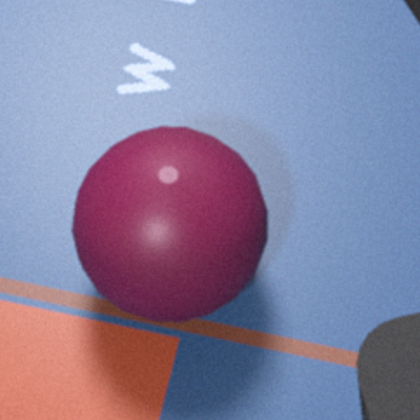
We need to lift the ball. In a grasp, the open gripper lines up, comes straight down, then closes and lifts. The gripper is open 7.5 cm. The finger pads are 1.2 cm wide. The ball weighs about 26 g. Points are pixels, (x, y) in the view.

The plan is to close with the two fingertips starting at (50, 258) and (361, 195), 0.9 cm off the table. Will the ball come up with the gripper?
Yes
